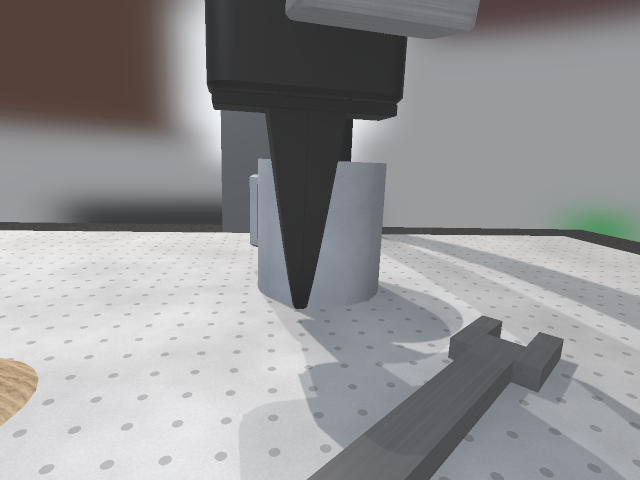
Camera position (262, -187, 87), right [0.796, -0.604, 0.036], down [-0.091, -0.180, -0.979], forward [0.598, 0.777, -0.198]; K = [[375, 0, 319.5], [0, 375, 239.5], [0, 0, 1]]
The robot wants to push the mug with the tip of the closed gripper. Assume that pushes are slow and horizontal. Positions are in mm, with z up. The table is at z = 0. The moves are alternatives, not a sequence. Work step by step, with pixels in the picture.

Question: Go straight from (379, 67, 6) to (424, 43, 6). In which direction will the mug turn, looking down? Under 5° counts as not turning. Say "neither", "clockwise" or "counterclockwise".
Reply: Center of mass: (313, 234)
Path: (236, 270) to (303, 269)
Looking along the push, its line passes 16 mm left of the center of mass.
Pushing on the left turns it clockwise.
Answer: clockwise

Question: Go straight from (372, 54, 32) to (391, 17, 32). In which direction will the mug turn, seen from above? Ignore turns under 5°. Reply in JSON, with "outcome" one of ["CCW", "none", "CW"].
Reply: Center of mass: (313, 234)
Path: (235, 240) to (285, 248)
Looking along the push, its line passes 31 mm right of the center of mass.
Pushing on the right turns it counterclockwise.
Answer: {"outcome": "CCW"}

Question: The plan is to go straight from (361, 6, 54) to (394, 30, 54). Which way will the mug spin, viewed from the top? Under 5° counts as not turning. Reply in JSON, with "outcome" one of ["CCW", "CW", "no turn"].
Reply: Center of mass: (313, 234)
Path: (253, 219) to (280, 211)
Looking along the push, its line passes 18 mm left of the center of mass.
Pushing on the left turns it clockwise.
Answer: {"outcome": "CW"}

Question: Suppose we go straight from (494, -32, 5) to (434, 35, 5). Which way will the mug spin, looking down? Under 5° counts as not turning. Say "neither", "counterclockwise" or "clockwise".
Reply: Center of mass: (313, 234)
Path: (440, 281) to (320, 271)
Looking along the push, its line passes 16 mm right of the center of mass.
Pushing on the right turns it counterclockwise.
Answer: counterclockwise

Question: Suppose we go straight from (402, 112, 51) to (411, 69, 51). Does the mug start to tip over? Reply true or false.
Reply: Center of mass: (313, 234)
Path: (238, 203) to (272, 208)
The push is 51 mm up, and the edge of the base is 49 mm past the center of mass.
Tipping takes table friction over about 1.0, and most tables have less.
Answer: false

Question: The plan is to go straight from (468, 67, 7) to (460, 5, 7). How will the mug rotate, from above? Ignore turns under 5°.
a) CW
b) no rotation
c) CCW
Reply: Center of mass: (313, 234)
Path: (328, 255) to (371, 274)
Looking along the push, its line passes 42 mm left of the center of mass.
Pushing on the left turns it clockwise.
Answer: a

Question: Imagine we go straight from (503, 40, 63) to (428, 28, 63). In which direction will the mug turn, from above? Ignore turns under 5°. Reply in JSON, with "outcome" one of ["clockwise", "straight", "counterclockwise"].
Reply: Center of mass: (313, 234)
Path: (381, 194) to (322, 198)
Looking along the push, its line passes 1 mm left of the center of mass.
That leaves almost no lever to turn it.
Answer: {"outcome": "straight"}
